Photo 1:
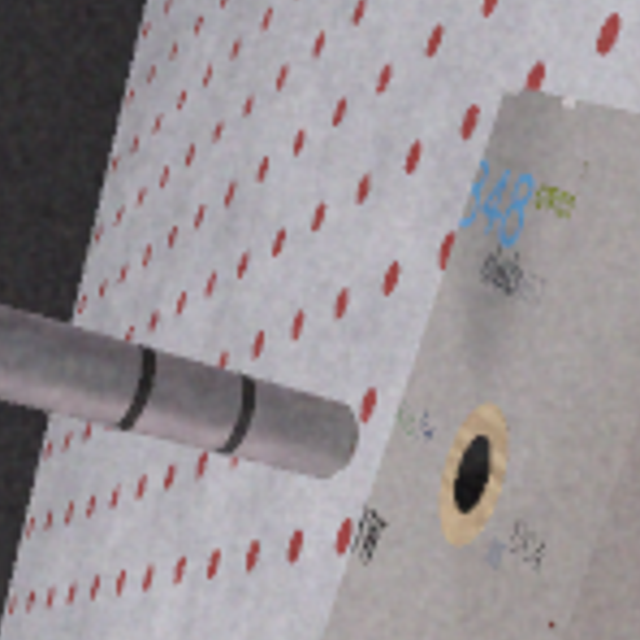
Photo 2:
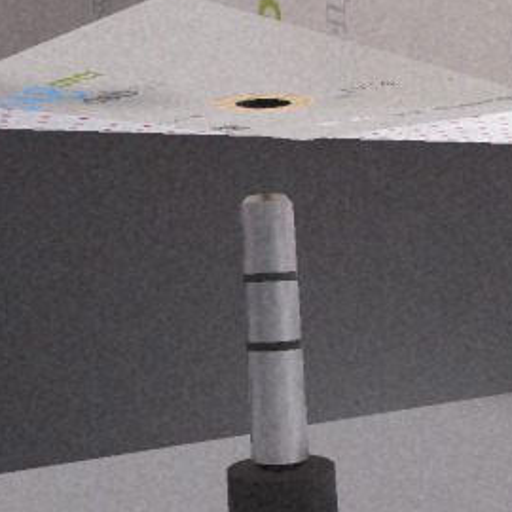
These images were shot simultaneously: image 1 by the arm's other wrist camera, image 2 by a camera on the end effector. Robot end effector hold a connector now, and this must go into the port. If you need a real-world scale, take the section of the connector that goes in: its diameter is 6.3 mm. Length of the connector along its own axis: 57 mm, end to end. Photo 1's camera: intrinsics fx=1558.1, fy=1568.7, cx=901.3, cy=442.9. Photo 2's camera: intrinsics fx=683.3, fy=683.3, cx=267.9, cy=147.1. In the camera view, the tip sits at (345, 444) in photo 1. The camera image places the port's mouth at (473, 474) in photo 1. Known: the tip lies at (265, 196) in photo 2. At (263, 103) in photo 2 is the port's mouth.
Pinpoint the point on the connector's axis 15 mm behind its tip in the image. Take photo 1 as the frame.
(157, 394)

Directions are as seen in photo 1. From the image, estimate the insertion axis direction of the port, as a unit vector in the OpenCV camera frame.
[0.75, 0.23, 0.62]

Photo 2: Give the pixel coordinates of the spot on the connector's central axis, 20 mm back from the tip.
(275, 371)

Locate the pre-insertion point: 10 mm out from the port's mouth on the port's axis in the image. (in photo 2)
(265, 186)

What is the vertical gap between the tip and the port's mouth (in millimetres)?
11

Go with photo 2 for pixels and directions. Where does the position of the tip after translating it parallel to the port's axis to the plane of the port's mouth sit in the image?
(263, 103)

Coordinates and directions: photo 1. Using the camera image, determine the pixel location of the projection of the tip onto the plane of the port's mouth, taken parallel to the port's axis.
(473, 474)

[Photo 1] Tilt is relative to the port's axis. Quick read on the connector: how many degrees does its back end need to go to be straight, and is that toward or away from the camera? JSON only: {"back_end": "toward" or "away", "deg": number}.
{"back_end": "away", "deg": 5}

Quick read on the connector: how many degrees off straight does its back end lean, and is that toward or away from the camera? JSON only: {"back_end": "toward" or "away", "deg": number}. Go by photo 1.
{"back_end": "toward", "deg": 5}

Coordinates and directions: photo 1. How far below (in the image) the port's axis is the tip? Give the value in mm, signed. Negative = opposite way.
0

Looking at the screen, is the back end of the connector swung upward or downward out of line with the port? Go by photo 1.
upward

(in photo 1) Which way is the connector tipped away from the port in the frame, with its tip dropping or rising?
dropping
